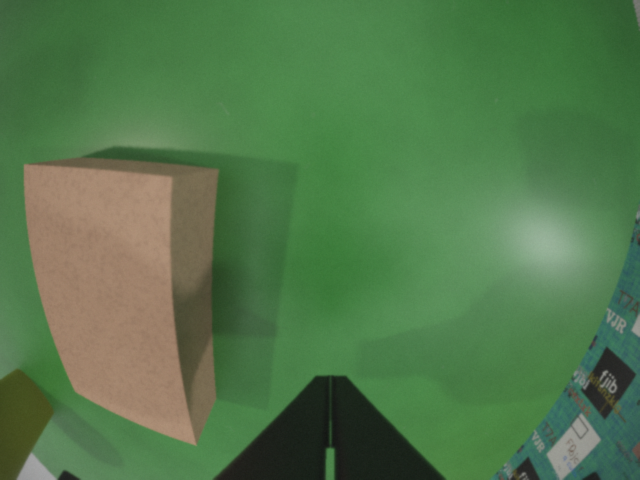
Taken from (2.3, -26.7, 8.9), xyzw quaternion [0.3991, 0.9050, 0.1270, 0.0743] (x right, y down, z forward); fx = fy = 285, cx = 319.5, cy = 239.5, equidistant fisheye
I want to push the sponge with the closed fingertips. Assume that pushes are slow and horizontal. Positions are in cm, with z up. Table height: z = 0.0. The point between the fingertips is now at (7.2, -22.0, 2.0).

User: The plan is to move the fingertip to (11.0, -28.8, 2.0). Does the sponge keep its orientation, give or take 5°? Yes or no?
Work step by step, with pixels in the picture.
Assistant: The push goes from (330, 379) to (121, 318).
In the picture, it goes mostly left.
The center of mass is at (119, 307). Projected to the push's height, it's at (111, 313).
The push's line passes through the center of mass.
Pushing left, through the center of mass, slides it with almost no turn.
Answer: Yes
